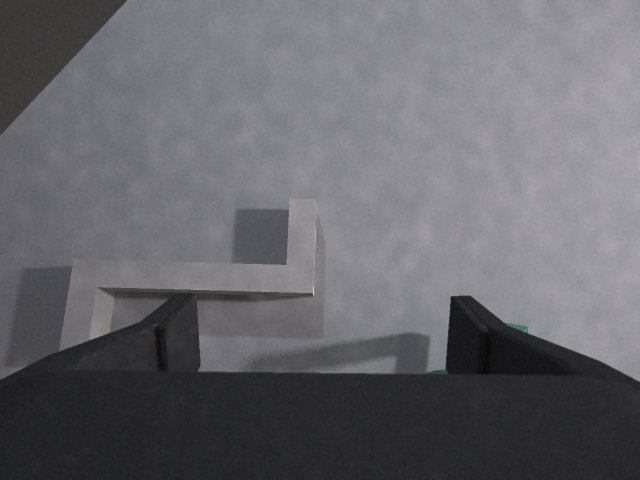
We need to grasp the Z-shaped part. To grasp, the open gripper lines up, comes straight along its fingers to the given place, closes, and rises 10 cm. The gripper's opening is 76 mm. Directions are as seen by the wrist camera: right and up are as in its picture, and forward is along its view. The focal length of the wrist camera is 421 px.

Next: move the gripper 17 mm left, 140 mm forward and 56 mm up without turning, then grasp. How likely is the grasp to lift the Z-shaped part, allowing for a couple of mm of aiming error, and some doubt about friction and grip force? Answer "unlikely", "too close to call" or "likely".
too close to call

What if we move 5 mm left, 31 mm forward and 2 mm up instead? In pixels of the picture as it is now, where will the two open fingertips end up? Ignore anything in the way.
[209, 305] and [409, 307]

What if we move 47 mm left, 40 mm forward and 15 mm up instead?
[110, 272] and [299, 274]

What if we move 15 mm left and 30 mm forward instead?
[181, 313] and [382, 315]

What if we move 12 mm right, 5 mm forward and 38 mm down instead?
[240, 447] and [480, 450]

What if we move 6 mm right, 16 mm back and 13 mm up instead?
[203, 296] and [487, 298]
